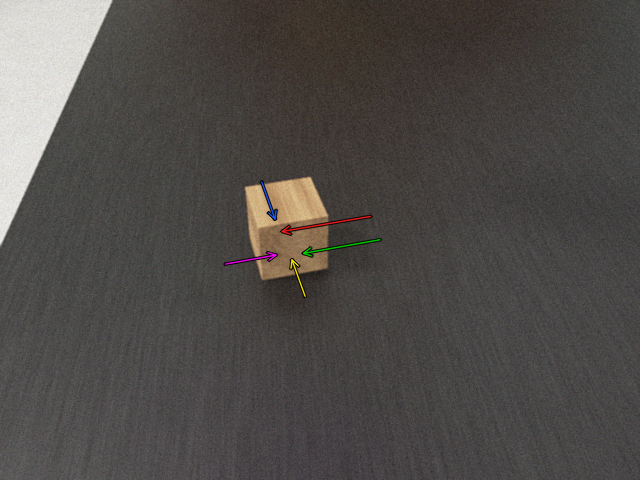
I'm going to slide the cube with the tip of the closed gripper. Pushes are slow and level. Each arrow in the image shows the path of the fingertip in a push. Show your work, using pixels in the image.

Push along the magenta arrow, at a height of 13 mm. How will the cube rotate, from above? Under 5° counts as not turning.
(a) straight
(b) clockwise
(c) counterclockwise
Center of mass: [286, 227]
Path: [225, 264] to [276, 255]
Looking along the push, its line passes 15 mm right of the center of mass.
Pushing on the right turns it counterclockwise.
Answer: c
